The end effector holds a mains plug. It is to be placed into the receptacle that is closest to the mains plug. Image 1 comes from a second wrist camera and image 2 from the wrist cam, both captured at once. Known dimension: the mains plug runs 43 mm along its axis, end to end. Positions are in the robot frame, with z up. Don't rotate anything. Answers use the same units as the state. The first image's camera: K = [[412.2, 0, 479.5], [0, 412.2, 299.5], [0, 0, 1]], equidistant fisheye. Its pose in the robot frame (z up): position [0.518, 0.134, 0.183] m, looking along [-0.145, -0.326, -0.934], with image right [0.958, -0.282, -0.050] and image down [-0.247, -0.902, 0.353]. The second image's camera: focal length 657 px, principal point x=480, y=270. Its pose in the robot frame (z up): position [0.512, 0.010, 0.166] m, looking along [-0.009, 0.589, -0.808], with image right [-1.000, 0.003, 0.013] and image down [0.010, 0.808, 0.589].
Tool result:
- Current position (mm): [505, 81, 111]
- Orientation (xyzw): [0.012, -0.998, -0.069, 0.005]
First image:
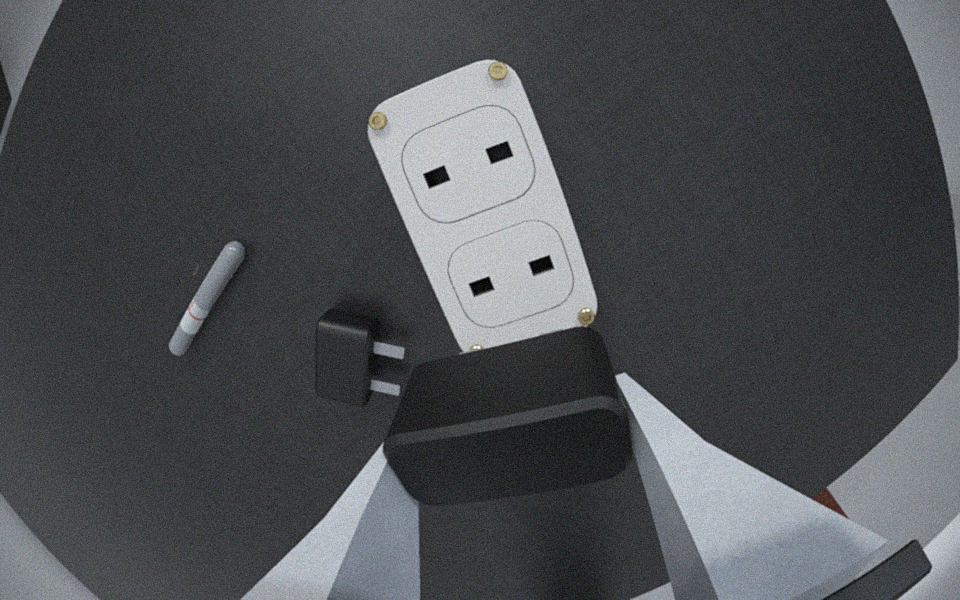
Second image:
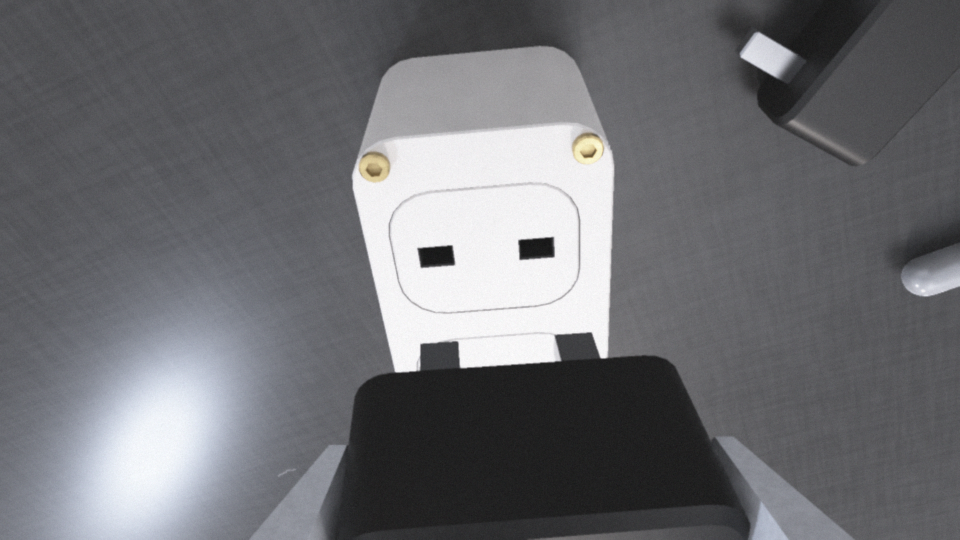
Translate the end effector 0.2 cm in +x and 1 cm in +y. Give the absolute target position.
[507, 91, 111]
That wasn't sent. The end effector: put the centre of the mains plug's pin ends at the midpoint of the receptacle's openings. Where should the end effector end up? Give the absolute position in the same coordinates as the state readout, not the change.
[507, 88, 73]
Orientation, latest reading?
[0.012, -0.998, -0.069, 0.005]
